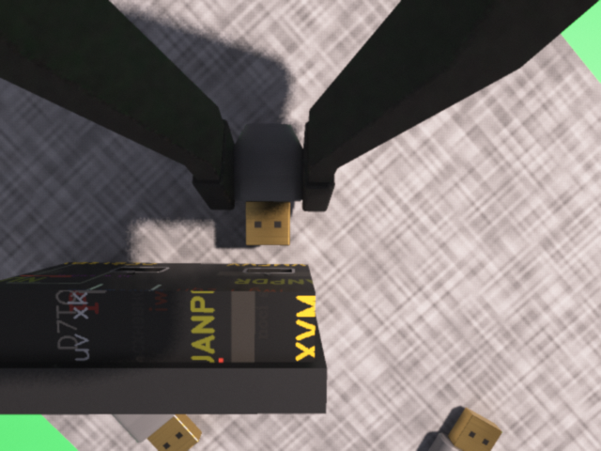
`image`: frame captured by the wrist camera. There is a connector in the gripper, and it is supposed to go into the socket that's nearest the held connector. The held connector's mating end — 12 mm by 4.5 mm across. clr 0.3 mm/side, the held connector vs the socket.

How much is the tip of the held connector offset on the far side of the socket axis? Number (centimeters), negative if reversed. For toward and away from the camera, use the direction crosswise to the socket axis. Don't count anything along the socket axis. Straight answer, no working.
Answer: -0.01
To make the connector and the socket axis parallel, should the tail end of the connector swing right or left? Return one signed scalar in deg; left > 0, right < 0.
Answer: -0.4
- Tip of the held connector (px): [268, 244]
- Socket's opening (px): [269, 270]
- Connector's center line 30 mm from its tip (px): [268, 135]
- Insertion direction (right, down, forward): [-0.01, 1.00, 0.07]
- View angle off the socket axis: 78.3°
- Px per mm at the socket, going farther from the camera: 0.7
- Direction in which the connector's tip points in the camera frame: [-0.01, 1.00, 0.07]
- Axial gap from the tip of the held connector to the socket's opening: 0.74 cm
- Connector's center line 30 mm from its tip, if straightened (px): [269, 135]
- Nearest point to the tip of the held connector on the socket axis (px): [269, 244]
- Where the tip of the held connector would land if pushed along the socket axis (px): [268, 270]
